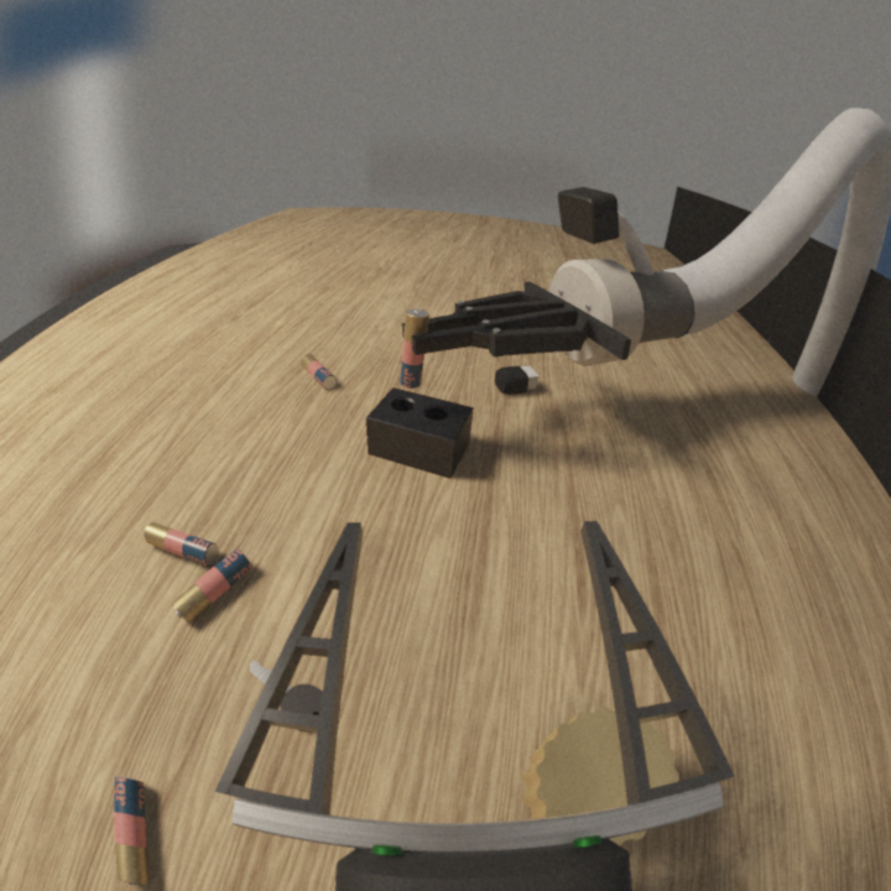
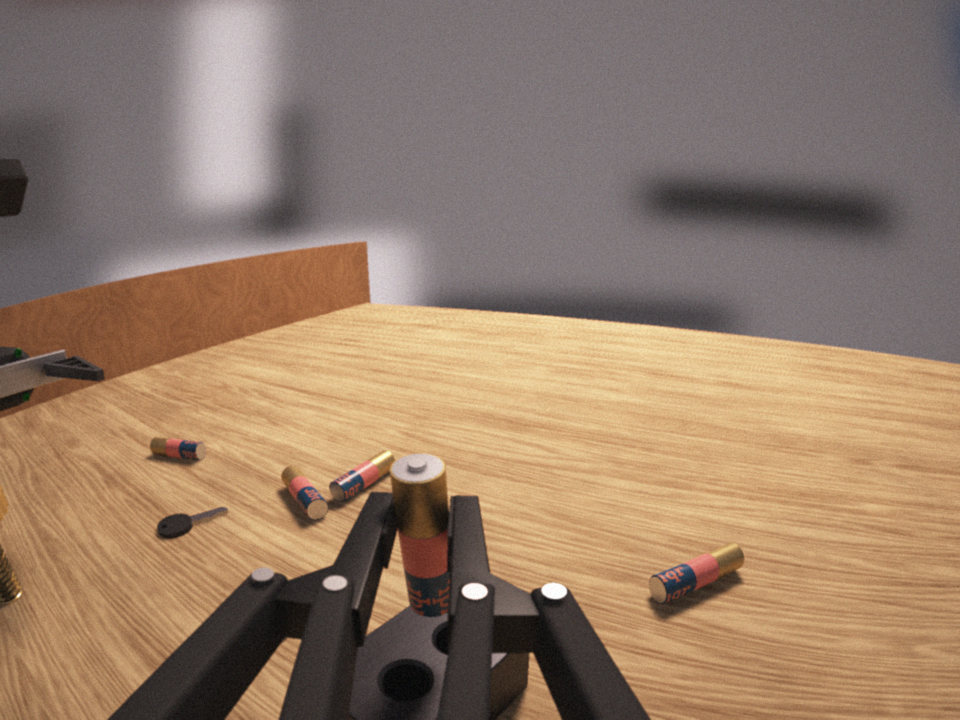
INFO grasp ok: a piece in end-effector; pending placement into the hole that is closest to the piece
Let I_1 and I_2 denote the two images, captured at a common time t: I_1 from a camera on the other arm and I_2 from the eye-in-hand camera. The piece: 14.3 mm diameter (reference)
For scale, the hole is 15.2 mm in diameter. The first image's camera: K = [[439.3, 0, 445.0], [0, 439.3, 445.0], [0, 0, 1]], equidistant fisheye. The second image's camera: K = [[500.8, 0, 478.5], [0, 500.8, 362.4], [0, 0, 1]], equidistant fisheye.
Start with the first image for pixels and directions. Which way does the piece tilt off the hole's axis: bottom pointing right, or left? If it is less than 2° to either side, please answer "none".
left

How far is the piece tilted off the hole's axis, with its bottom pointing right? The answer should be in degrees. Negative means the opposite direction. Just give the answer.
-4.0

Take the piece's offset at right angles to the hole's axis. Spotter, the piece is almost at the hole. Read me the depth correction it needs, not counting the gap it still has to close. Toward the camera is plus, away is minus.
-6 mm

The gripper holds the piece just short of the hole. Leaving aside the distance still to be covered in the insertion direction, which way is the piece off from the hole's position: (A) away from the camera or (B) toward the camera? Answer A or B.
B

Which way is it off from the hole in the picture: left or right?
Right

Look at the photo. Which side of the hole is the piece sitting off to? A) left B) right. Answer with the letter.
B

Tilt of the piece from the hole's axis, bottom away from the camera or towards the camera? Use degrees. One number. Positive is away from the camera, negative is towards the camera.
-1.2
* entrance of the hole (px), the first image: (403, 404)
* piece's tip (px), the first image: (410, 383)
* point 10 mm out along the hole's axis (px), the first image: (403, 392)
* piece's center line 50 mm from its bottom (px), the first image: (418, 312)
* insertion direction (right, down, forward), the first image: [-0.06, 0.77, 0.63]
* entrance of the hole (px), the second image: (457, 637)
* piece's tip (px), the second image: (432, 600)
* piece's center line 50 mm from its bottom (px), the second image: (417, 466)
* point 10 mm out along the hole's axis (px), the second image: (456, 617)
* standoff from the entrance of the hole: 21 mm
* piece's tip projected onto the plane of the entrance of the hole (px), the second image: (437, 643)
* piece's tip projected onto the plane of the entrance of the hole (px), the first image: (410, 408)
